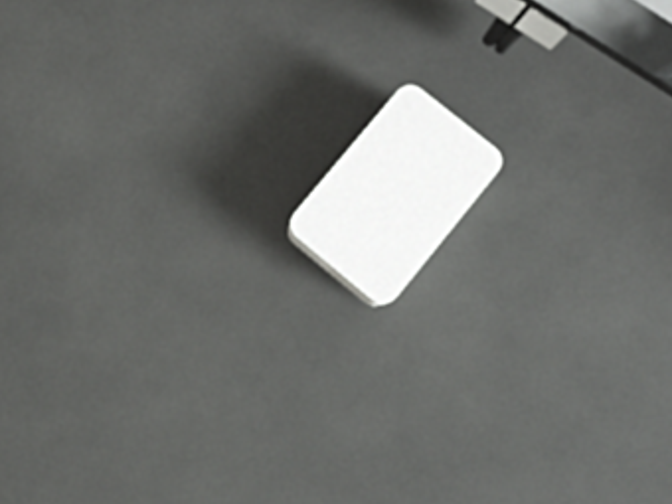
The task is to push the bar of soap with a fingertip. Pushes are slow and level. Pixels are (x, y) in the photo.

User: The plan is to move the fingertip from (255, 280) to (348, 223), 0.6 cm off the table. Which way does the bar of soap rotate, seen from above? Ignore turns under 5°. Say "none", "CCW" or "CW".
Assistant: none
